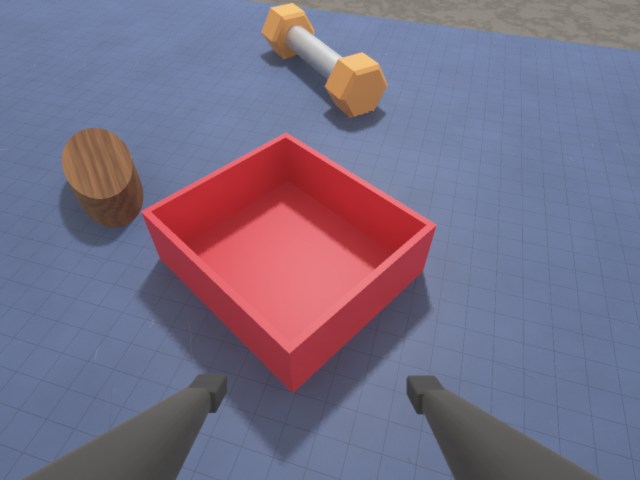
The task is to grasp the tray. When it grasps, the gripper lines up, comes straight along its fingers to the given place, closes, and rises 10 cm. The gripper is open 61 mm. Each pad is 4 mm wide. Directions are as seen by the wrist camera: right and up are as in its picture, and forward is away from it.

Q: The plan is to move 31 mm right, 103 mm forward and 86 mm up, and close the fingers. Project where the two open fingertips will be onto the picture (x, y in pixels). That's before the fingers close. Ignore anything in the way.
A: (318, 175) and (424, 176)

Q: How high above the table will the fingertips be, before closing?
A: 59 mm

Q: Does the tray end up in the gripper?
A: No

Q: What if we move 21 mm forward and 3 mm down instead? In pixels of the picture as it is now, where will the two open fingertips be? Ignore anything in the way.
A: (237, 374) and (394, 375)

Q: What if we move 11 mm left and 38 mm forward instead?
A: (219, 354) and (362, 355)

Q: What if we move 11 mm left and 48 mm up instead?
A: (193, 243) and (372, 244)

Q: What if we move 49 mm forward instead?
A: (250, 348) and (385, 349)

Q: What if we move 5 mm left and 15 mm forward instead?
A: (222, 371) and (386, 372)

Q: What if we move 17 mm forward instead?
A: (236, 369) and (397, 370)

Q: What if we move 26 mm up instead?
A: (227, 307) and (406, 309)

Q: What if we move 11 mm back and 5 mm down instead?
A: (220, 412) and (412, 413)
